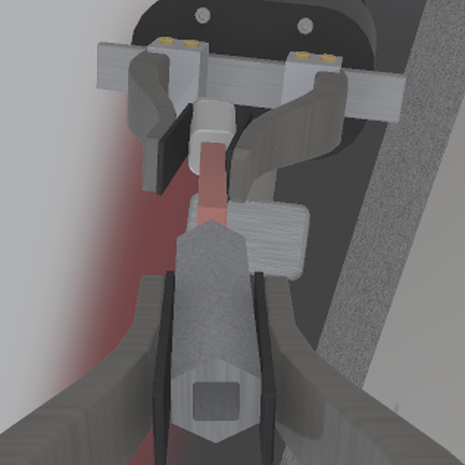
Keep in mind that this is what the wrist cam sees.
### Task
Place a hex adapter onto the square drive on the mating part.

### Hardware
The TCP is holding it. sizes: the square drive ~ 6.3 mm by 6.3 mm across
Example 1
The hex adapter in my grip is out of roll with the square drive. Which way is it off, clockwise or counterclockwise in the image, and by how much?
Counterclockwise, by 4°.

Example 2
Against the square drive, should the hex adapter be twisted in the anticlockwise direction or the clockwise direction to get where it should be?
clockwise

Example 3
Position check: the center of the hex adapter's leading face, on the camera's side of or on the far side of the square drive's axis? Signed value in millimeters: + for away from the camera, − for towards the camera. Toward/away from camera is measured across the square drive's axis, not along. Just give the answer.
-2.2

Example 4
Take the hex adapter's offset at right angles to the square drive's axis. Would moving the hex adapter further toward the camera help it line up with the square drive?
No

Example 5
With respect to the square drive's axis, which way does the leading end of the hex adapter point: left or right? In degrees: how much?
1° left
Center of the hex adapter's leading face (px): (211, 254)
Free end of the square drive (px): (211, 222)
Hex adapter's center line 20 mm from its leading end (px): (212, 303)
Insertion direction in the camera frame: [-0.01, -0.49, 0.87]
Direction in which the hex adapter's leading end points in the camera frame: [-0.03, -0.50, 0.86]
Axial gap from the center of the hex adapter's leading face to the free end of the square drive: 21.5 mm
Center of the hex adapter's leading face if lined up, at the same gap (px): (211, 264)
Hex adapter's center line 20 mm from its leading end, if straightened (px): (210, 302)
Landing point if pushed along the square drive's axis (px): (211, 212)
